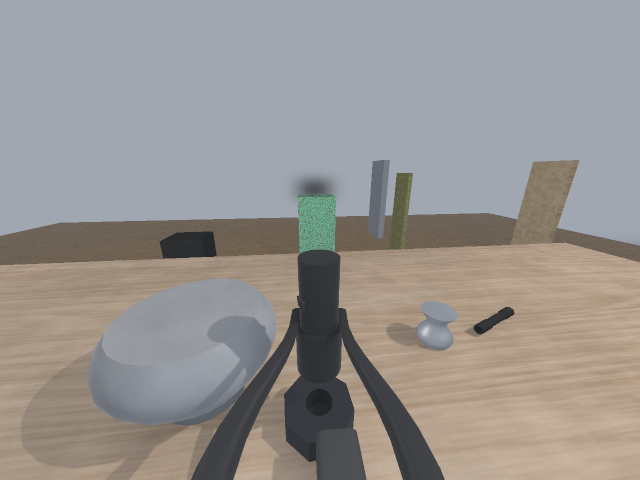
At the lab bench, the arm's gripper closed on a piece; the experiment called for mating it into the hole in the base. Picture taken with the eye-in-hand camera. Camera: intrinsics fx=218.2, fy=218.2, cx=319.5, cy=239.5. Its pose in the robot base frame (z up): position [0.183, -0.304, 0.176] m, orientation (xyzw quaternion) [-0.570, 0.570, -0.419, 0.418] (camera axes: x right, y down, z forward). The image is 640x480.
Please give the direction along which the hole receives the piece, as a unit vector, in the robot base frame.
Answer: [0.00, 0.00, -1.00]
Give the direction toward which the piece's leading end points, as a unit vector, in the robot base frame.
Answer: [0.00, 0.00, -1.00]
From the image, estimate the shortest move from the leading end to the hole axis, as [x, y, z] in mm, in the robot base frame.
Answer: [0.2, 0.0, 0.0]
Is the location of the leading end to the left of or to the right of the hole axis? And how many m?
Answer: 0.0000 m
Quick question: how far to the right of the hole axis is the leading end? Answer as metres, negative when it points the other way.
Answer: 0.0000
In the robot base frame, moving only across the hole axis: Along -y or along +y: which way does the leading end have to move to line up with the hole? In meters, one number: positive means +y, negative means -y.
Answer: 0.0000
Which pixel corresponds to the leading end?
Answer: (319, 380)
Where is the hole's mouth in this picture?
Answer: (319, 401)
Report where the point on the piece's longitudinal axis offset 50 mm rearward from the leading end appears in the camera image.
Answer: (319, 322)
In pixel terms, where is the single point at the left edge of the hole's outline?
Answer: (305, 401)
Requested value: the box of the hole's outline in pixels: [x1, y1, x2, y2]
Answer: [305, 388, 332, 415]
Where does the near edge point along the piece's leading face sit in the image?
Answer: (319, 385)
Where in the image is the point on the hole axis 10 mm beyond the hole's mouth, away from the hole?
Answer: (319, 391)
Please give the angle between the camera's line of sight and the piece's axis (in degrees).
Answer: 40 degrees
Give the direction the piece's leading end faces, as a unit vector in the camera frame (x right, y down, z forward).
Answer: [0.00, 0.95, 0.30]
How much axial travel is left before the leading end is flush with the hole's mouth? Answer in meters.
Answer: 0.0204 m
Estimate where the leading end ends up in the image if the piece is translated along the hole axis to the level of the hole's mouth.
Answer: (319, 401)
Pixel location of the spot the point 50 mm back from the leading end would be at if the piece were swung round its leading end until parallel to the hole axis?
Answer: (319, 322)
